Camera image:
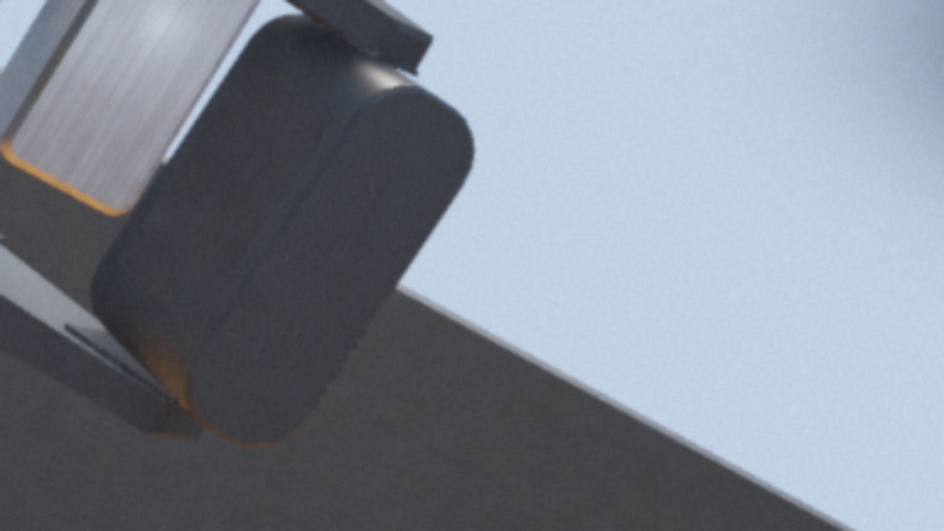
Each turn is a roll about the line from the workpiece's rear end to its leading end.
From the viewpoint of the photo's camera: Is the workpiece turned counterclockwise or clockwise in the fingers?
Clockwise
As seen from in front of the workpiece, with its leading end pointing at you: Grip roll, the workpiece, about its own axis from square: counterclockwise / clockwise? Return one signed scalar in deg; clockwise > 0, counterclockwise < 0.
+5
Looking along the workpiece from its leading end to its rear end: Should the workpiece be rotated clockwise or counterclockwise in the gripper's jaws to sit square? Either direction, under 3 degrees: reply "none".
Counterclockwise
